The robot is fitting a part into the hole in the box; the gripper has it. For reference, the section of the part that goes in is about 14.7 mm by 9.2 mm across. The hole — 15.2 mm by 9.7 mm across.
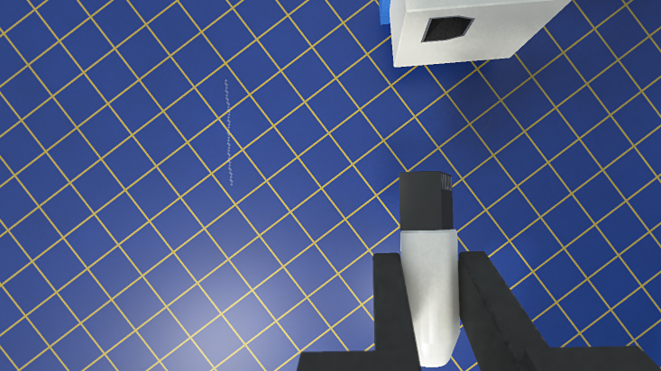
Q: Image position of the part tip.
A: (427, 174)

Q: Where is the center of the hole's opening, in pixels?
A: (447, 29)

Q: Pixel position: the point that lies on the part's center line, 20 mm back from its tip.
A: (429, 257)

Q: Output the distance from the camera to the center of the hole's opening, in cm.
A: 11.6 cm

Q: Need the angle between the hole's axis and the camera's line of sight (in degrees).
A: 71

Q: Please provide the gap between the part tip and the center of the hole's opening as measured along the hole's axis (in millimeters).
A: 35.1

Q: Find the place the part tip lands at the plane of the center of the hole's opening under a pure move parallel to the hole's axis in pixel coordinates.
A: (415, 28)

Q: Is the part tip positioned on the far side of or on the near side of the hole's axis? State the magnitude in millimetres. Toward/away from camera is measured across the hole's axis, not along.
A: 3.3 mm to the near side

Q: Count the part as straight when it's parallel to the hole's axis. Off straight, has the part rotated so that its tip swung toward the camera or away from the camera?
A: Away from the camera

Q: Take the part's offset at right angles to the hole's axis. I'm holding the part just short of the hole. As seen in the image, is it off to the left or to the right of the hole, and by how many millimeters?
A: To the left, 7.4 mm

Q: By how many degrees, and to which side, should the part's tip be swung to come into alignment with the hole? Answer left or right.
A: 3 degrees, left

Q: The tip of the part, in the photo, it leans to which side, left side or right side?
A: right

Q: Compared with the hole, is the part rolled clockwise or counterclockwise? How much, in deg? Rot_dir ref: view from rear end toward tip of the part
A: 25 degrees counterclockwise

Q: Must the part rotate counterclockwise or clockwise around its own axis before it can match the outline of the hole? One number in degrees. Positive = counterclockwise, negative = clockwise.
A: -25
